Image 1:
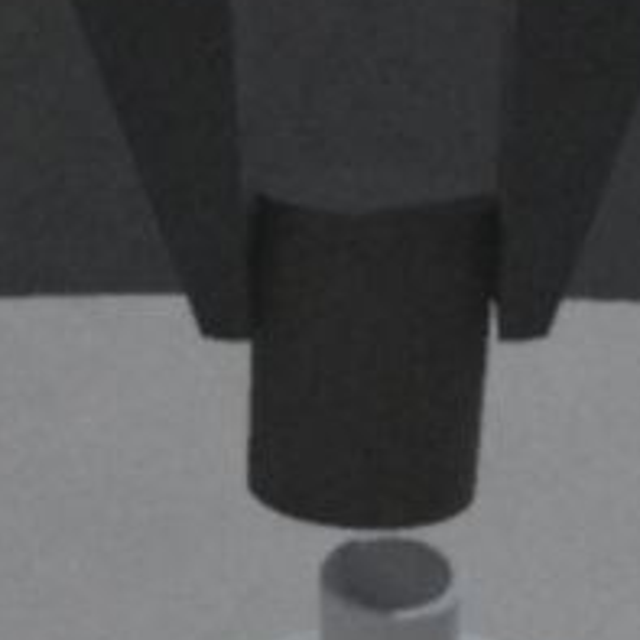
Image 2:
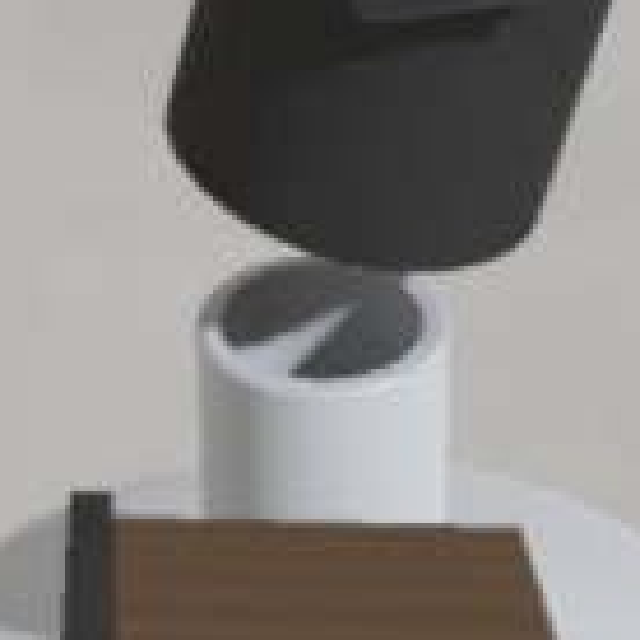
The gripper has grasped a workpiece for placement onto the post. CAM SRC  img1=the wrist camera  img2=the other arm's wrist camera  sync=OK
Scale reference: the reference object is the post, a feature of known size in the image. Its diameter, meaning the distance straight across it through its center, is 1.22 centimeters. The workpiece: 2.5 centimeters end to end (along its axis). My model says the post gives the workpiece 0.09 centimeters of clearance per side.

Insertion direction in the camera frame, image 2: [0.04, 0.86, 0.51]

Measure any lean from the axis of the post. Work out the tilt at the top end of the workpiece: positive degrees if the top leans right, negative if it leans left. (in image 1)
+3°

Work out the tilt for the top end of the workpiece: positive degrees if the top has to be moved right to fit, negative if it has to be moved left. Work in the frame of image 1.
-3°
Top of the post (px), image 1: (392, 573)
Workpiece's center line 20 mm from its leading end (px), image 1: (375, 249)
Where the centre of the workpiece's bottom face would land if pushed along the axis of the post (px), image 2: (351, 287)
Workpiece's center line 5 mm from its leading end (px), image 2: (378, 73)
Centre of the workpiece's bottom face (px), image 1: (360, 489)
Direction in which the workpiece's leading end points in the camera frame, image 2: [-0.20, 0.83, 0.53]
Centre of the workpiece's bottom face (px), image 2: (351, 161)
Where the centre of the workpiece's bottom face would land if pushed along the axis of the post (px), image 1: (360, 559)

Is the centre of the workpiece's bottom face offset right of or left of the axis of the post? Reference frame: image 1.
Left

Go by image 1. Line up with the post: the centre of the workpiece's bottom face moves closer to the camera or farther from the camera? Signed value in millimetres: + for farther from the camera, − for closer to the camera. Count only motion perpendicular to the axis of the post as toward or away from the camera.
-1.8
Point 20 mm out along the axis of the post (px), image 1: (397, 365)

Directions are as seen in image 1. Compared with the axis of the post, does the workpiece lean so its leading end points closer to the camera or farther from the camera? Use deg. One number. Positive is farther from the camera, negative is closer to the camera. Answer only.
-14

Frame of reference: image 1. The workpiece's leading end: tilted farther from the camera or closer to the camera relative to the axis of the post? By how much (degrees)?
Closer, 14°
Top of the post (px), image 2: (321, 320)

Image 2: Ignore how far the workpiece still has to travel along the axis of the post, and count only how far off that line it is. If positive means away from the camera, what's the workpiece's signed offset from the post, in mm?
+2.9 mm

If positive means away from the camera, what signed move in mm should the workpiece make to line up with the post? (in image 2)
-2.9 mm
